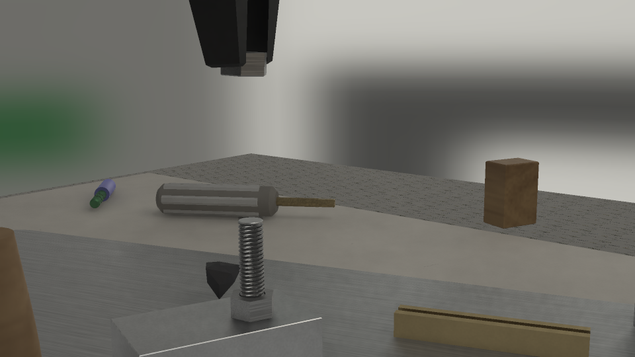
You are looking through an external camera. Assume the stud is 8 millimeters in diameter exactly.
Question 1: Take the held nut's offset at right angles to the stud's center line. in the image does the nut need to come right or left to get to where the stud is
right

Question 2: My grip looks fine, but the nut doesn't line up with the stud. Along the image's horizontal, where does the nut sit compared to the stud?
To the left of it.

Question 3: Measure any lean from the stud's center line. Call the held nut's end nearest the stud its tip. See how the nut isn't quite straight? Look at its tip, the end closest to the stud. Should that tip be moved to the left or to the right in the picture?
Right
